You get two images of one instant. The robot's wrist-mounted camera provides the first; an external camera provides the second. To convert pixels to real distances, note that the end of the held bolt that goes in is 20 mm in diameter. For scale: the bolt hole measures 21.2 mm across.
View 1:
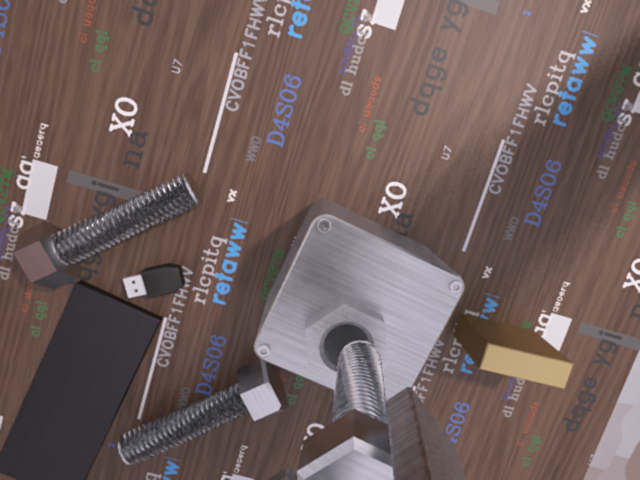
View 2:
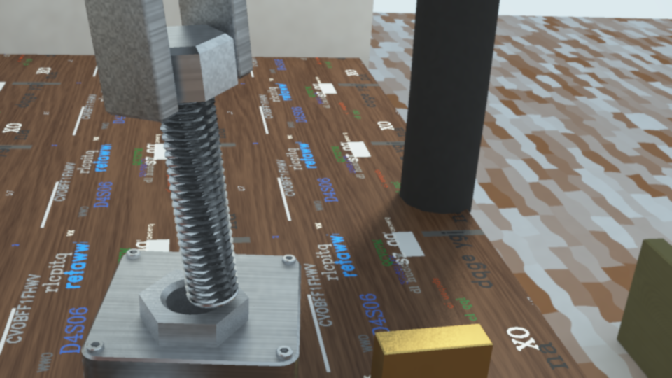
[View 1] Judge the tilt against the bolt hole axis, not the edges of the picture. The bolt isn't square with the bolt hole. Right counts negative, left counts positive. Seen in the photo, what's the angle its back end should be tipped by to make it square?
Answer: -5.3°
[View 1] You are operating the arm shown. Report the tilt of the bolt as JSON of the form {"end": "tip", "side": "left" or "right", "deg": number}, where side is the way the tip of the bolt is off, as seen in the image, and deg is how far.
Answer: {"end": "tip", "side": "right", "deg": 5.3}
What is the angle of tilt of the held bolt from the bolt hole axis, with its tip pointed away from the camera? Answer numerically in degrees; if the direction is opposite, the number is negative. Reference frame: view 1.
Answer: 3.5
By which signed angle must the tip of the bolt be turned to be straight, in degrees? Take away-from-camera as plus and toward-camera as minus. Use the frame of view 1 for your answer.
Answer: -3.5°
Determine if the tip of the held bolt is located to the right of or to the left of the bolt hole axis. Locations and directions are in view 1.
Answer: Right
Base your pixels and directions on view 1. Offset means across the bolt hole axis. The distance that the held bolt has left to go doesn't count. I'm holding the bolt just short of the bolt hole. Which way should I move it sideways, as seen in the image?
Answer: Left.
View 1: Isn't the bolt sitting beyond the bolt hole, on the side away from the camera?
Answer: Yes
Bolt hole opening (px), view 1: (346, 347)
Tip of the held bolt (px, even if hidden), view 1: (360, 360)
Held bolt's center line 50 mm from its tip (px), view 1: (359, 413)
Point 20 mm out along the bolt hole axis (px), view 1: (350, 366)
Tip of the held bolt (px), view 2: (213, 294)
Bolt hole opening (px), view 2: (194, 295)
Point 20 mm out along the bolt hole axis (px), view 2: (193, 250)
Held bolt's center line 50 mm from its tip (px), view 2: (196, 175)
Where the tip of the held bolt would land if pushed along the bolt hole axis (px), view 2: (213, 299)
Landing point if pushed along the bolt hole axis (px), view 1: (359, 358)
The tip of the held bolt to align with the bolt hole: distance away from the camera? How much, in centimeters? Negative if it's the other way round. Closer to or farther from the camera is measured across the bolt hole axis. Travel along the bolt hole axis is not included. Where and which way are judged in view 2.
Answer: 0.3
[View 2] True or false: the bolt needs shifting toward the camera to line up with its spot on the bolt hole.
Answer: False
